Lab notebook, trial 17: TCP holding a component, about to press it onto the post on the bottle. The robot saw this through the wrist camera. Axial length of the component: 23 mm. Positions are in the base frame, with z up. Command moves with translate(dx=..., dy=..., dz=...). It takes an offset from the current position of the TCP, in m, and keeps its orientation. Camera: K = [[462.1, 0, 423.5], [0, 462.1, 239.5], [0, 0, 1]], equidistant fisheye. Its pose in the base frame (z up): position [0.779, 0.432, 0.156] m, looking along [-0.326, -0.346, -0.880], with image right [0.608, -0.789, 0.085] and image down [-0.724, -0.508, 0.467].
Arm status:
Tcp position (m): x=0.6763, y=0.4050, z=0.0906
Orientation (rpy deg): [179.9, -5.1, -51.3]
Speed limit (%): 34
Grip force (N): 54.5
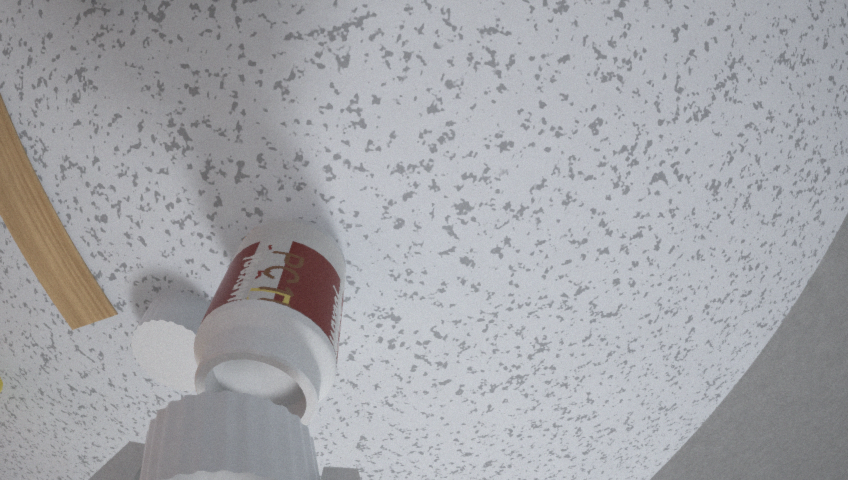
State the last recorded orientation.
[179.9, -5.1, -51.3]
